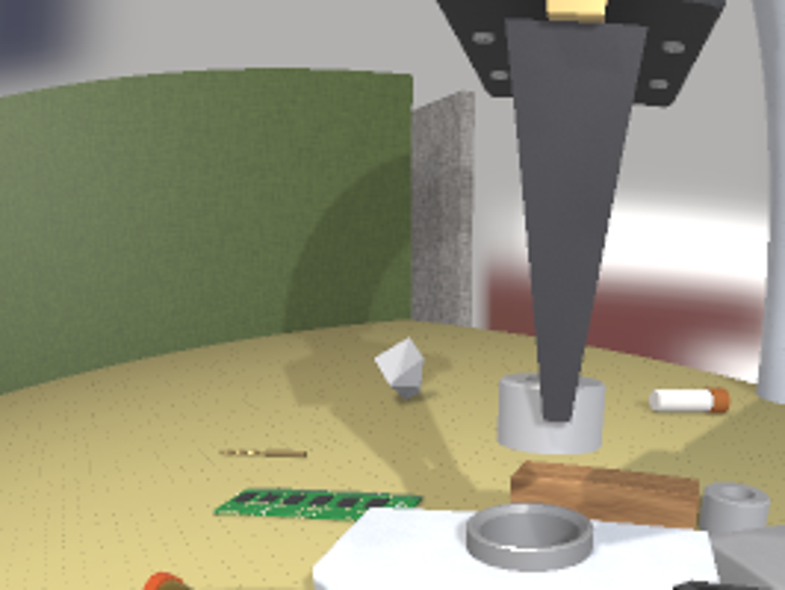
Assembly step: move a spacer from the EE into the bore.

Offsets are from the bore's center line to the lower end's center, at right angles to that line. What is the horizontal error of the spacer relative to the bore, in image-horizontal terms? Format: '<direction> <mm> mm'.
right 5 mm
